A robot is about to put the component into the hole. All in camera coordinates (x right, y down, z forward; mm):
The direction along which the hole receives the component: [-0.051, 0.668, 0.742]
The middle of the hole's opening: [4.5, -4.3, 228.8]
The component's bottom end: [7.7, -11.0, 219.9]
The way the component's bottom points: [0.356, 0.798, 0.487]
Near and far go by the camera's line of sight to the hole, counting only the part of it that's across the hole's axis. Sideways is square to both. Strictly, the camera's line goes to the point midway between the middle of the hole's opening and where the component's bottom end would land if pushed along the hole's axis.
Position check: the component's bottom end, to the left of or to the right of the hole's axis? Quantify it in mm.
right, 2.7 mm
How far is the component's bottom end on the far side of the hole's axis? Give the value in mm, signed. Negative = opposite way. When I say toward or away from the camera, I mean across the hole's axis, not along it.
-0.7
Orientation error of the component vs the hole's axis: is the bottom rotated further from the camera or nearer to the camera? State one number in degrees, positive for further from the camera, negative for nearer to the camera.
-15
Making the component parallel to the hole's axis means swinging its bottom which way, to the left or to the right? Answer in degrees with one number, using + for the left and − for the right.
25
